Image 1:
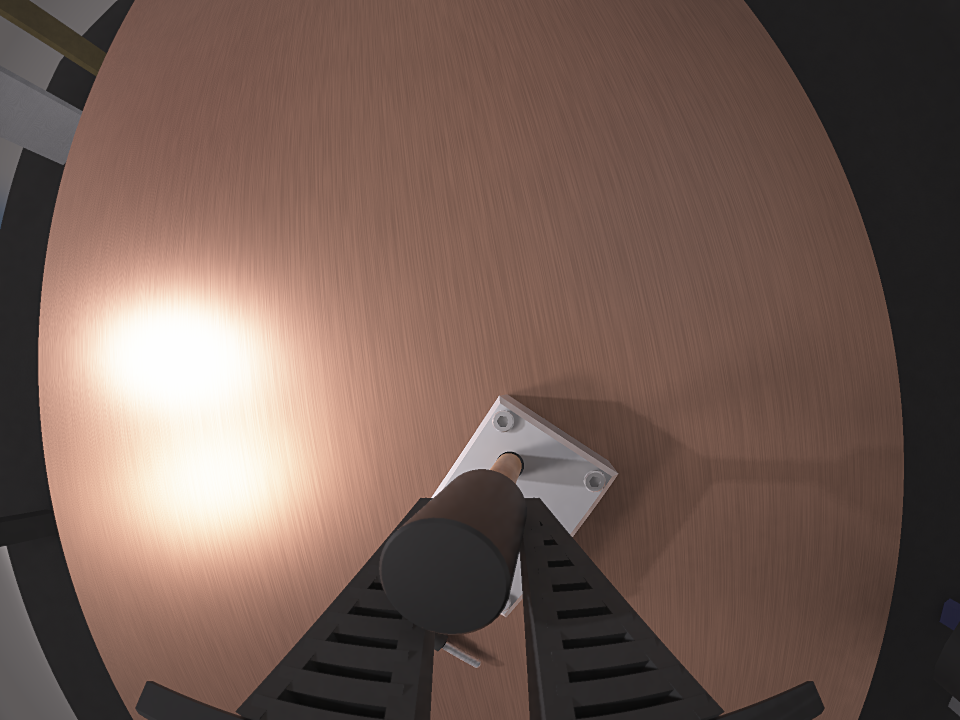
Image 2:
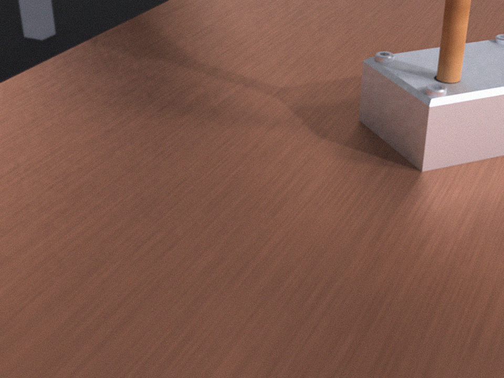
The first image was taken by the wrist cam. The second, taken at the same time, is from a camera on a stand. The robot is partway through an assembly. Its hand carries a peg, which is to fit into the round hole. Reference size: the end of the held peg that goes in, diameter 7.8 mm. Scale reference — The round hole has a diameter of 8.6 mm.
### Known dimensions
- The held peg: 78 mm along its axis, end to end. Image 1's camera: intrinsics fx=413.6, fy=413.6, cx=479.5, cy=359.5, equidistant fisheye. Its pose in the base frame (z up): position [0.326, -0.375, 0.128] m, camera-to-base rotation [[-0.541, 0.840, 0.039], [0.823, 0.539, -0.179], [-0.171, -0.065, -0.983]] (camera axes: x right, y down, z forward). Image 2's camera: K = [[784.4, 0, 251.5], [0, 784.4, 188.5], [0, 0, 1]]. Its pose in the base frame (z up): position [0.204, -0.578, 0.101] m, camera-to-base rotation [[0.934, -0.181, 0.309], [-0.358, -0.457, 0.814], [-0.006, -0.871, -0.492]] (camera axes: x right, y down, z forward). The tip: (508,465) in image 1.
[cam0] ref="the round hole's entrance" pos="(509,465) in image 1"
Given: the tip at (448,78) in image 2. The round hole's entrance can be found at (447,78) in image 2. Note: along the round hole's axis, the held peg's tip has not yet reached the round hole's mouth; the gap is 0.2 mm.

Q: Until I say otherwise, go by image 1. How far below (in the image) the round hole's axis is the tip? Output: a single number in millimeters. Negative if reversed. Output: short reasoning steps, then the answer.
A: Tip at (508,465), round hole at (509,465)
Gap along the axis ≈ 0.2 mm
Pushed straight in, it lands at (508,465)
Its miss has a component of 0.5 px toward the bottom of the picture
Scale that way ≈ 3.22 px/mm
Offset = 0.5 / 3.22 = 0.2 mm
So: 0.2
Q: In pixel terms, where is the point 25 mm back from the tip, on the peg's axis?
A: (498,484)
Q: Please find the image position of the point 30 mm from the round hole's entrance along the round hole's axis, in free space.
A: (496,489)
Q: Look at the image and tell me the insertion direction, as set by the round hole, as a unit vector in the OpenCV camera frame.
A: [0.17, 0.06, 0.98]
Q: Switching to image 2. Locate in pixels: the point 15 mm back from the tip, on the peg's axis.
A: (453,34)
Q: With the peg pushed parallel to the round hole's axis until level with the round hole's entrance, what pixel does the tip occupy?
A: (448,78)
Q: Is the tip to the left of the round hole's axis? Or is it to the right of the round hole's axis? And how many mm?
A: 0.4 mm right
